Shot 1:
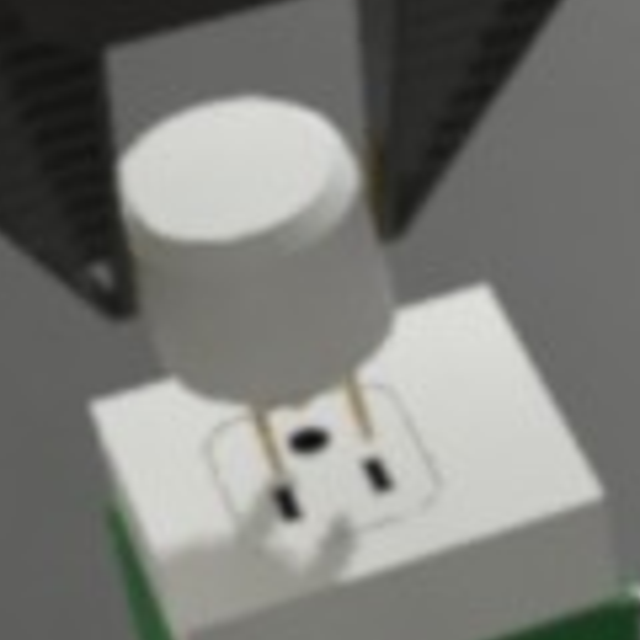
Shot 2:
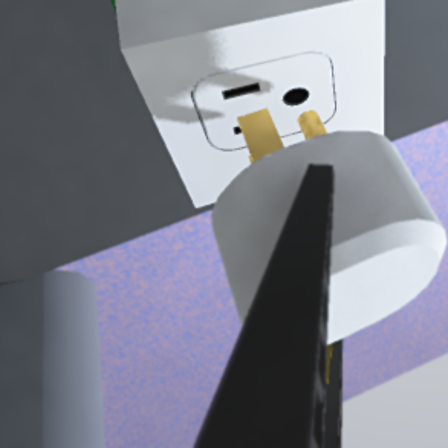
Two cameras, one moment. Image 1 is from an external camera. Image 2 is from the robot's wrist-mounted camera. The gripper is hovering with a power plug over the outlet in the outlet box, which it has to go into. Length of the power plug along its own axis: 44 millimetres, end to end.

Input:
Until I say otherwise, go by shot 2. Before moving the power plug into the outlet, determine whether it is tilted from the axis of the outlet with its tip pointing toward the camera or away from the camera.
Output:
away
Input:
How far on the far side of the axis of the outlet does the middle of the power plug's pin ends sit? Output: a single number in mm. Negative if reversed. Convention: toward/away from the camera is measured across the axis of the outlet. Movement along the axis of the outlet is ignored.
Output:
0
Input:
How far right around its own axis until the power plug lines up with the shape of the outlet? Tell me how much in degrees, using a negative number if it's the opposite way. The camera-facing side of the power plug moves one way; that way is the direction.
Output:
0
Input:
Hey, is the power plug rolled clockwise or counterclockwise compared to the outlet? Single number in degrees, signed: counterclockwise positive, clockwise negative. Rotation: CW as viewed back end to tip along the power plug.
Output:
0
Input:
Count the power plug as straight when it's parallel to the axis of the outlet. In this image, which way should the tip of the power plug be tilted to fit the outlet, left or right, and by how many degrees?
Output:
Right, 5 degrees
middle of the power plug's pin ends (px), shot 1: (309, 426)
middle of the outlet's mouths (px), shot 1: (321, 466)
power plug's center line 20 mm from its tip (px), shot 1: (272, 311)
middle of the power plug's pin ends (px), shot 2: (281, 125)
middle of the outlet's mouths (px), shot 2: (269, 103)
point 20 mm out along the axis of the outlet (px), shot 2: (291, 175)
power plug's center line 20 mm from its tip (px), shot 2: (312, 195)
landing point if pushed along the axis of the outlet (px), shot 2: (273, 101)
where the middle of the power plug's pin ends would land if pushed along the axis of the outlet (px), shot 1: (317, 463)
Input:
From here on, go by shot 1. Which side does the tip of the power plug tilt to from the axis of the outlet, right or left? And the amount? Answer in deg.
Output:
5 degrees right
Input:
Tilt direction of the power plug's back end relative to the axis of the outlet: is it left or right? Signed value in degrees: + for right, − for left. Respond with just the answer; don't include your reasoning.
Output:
-5
